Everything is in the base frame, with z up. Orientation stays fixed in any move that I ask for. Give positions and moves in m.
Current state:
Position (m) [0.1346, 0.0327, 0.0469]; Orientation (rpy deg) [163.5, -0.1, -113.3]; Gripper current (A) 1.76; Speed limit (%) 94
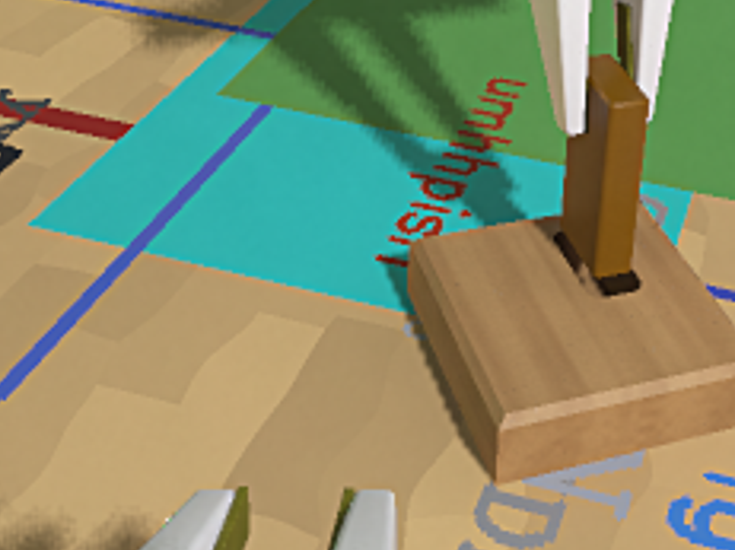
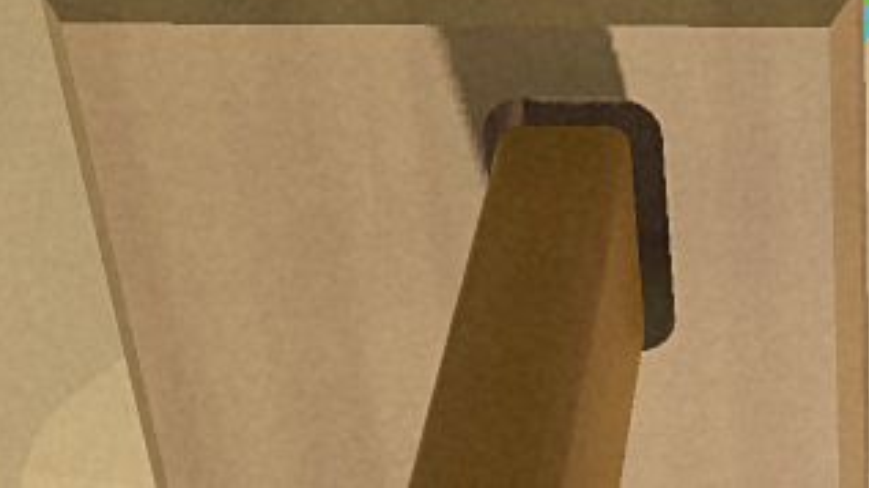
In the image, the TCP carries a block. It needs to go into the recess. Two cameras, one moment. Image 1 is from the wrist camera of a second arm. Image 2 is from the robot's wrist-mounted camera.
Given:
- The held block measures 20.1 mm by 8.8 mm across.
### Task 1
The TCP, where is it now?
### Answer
[0.1346, 0.0327, 0.0469]
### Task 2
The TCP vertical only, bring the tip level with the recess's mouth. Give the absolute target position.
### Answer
[0.1346, 0.0327, 0.0449]
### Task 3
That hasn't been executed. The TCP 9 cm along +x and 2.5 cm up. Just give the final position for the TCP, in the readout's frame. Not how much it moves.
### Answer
[0.2246, 0.0327, 0.0719]
